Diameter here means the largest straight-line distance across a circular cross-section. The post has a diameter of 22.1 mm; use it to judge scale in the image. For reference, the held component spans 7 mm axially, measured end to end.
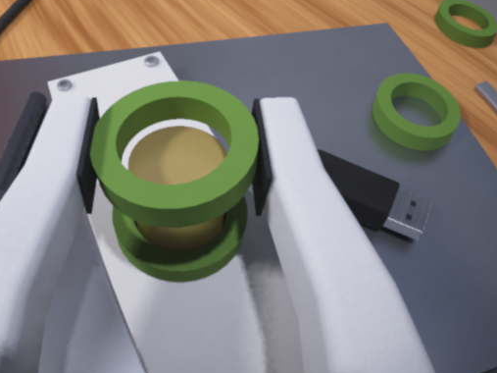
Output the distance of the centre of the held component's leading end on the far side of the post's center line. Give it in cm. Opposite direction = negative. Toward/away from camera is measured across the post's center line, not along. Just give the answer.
-0.1
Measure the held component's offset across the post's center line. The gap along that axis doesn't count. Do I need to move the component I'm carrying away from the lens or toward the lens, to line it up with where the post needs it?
I need to move it away from the lens.
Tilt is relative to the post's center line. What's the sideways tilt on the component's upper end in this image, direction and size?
Left, 3°
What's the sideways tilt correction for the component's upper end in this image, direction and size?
Right, 3°
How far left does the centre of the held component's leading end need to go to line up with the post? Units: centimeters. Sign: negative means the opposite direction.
0.0
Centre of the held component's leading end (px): [176, 159]
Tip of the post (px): [178, 162]
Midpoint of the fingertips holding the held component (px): [175, 120]
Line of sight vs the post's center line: 38°
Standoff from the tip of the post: 0.2 cm
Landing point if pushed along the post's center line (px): [176, 165]
